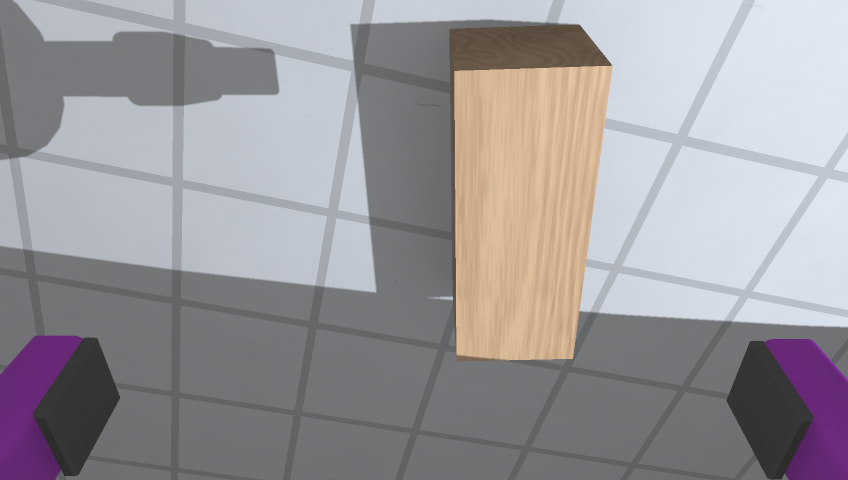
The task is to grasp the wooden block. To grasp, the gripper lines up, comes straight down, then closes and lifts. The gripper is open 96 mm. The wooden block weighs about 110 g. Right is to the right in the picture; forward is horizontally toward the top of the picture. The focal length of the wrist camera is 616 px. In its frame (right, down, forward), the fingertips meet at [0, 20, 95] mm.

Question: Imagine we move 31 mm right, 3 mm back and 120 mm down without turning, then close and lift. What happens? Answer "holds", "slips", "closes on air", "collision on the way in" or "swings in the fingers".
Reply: holds
